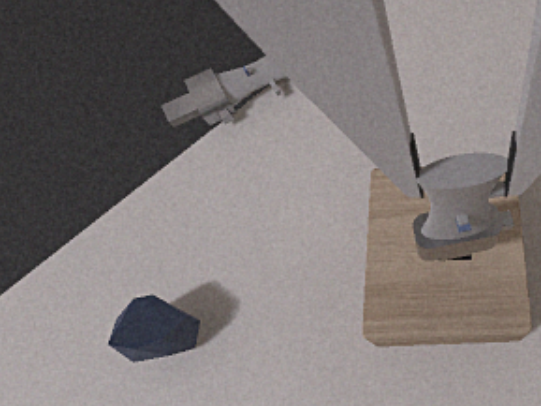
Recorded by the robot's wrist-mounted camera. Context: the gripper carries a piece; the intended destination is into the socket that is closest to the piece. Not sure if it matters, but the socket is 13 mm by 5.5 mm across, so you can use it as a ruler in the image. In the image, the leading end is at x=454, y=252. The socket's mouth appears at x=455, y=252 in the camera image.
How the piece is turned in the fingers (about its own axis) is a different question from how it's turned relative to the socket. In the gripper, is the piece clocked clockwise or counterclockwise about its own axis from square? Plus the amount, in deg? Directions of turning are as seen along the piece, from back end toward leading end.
11° counterclockwise
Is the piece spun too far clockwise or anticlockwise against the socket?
anticlockwise
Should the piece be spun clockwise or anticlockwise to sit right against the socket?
clockwise
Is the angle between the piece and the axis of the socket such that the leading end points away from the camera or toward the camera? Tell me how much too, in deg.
0°
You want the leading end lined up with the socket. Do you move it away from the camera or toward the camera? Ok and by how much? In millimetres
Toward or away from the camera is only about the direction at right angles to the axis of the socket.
1.9 mm away
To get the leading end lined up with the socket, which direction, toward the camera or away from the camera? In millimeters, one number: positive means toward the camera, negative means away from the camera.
-1.9
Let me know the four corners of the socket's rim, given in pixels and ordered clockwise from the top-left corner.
x=439, y=246, x=470, y=245, x=471, y=258, x=439, y=259
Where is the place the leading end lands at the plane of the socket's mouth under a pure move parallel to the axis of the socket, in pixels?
x=454, y=257
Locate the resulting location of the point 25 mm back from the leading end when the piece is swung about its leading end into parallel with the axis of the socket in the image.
x=454, y=231
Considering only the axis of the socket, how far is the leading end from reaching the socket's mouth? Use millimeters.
Unclear from this far: roughly 0 to 20 mm. A closer look would help.
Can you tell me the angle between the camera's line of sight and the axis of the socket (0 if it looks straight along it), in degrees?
17
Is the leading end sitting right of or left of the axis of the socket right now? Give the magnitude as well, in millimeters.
0.1 mm left
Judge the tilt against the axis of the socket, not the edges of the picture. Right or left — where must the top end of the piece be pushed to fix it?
It must be pushed to the left.
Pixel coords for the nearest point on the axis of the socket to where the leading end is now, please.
x=455, y=247
